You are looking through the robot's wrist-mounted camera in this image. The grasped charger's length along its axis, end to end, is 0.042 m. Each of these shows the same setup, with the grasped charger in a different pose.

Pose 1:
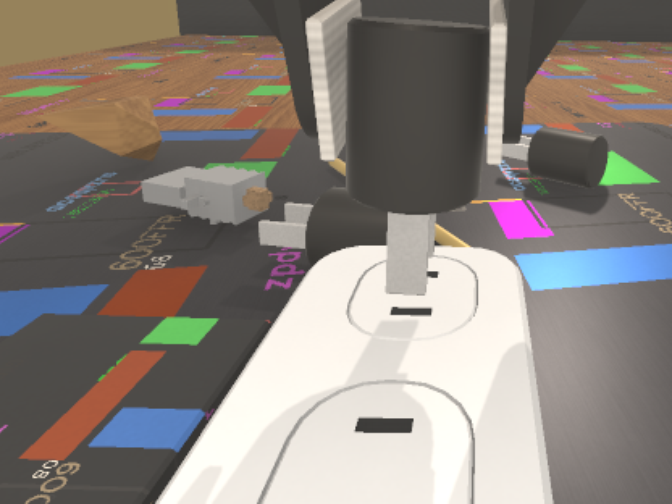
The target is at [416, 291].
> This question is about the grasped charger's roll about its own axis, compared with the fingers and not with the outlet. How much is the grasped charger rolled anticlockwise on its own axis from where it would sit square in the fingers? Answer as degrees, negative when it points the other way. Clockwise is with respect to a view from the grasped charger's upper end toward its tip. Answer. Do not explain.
0

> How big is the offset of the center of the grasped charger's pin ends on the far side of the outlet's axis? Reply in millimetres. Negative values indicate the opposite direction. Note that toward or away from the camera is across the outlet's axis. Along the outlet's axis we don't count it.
-6.4

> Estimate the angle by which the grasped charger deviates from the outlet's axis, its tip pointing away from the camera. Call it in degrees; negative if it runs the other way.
0
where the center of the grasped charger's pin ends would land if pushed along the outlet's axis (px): [411, 311]
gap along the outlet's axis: 7.5 mm

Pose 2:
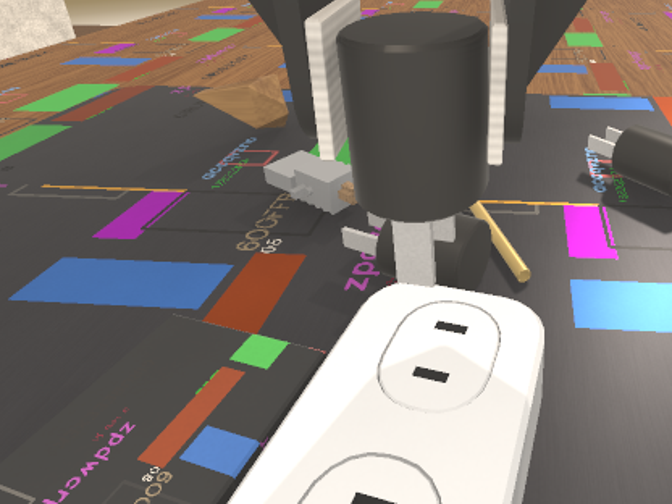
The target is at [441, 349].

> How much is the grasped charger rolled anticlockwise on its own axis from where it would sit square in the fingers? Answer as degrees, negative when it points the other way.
-12

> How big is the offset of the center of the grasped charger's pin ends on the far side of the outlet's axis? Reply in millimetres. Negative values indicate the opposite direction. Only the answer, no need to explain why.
-4.6

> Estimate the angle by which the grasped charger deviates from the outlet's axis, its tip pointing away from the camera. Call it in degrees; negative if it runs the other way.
0
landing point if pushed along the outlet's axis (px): [435, 368]
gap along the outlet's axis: 26.8 mm

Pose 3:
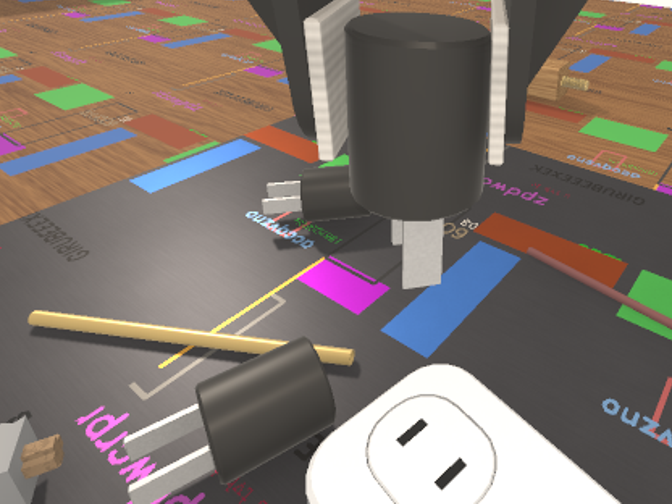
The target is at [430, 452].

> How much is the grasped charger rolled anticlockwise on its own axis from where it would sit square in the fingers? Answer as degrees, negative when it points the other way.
17

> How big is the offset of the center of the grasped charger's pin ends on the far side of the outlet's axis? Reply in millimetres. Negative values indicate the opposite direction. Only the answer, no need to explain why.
2.1

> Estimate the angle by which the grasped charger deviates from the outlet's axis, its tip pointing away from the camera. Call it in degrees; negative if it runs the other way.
-2
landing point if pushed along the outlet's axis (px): [422, 443]
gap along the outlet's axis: 48.9 mm

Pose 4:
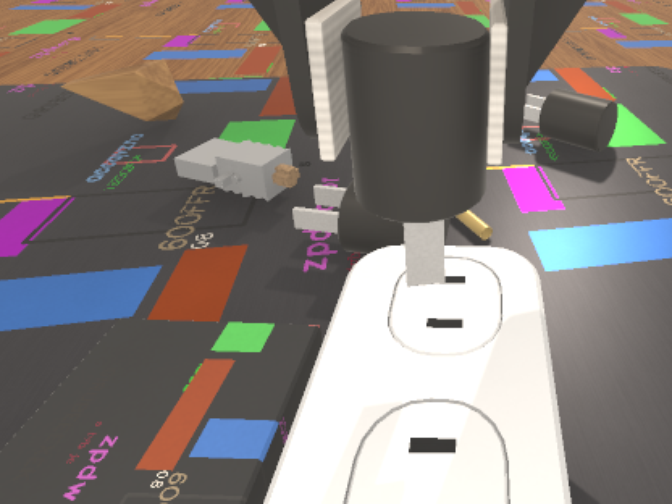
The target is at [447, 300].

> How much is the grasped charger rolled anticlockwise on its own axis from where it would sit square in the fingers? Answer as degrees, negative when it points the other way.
10

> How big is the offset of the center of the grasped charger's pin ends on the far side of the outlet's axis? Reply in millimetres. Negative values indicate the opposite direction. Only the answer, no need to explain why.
-8.4

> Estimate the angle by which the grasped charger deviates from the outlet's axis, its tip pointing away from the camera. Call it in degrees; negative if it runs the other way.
0
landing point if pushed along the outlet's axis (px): [425, 332]
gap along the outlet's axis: 17.6 mm

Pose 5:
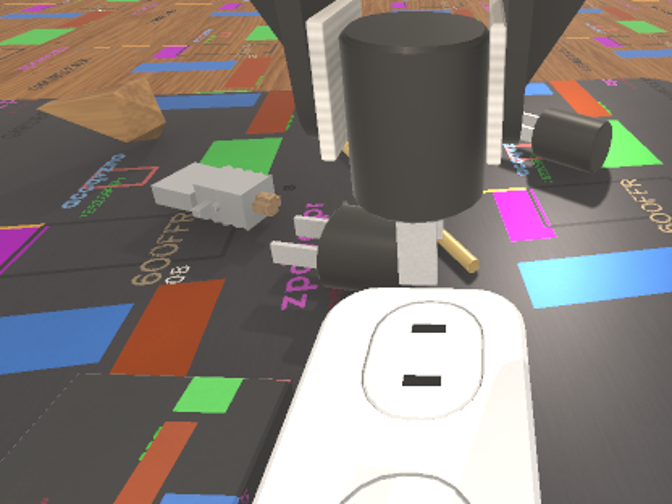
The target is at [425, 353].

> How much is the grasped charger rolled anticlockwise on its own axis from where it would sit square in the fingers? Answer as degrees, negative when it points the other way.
0

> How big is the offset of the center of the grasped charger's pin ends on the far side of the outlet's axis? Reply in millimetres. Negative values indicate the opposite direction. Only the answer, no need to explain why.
0.0

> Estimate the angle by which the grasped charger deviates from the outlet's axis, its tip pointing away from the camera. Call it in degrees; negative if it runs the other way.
0
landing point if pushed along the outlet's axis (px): [425, 353]
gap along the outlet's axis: 23.0 mm

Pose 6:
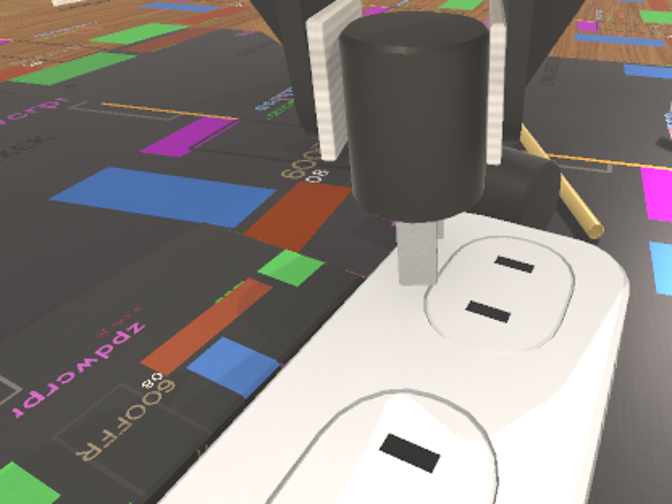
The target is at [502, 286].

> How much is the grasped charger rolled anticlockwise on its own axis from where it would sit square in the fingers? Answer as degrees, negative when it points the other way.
0

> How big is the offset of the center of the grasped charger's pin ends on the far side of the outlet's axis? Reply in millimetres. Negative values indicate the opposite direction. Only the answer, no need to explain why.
6.2

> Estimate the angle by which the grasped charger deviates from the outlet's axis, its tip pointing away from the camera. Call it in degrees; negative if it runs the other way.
0
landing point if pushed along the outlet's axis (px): [423, 263]
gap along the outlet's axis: 0.9 mm

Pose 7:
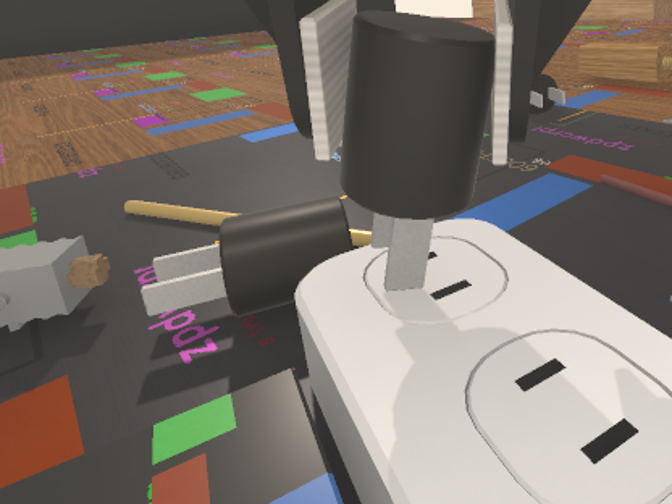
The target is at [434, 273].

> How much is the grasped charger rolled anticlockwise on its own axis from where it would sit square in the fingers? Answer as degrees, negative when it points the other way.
21

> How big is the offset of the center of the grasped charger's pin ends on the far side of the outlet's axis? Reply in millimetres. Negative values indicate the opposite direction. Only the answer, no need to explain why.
-2.5

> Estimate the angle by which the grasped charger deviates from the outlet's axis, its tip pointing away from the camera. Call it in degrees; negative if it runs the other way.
4
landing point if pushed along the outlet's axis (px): [398, 287]
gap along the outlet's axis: 4.3 mm

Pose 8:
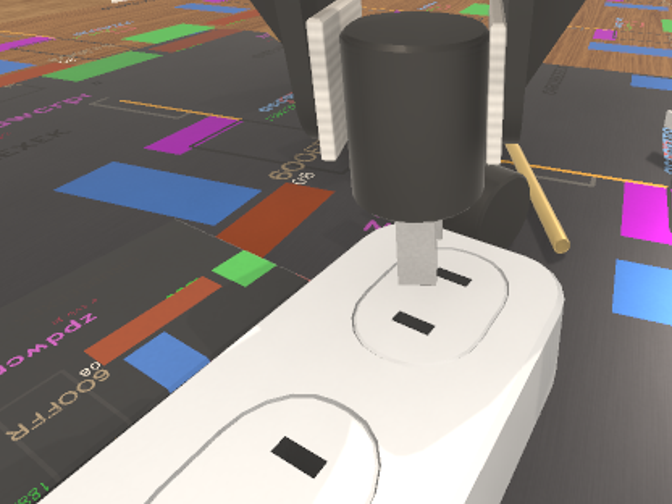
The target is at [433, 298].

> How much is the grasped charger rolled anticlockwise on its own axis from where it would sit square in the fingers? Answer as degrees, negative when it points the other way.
0

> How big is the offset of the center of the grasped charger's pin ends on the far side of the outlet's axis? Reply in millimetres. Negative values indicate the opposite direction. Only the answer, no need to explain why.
5.3

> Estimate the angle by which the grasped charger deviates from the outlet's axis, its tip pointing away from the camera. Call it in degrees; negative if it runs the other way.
0
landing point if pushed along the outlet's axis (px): [422, 278]
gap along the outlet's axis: 4.2 mm
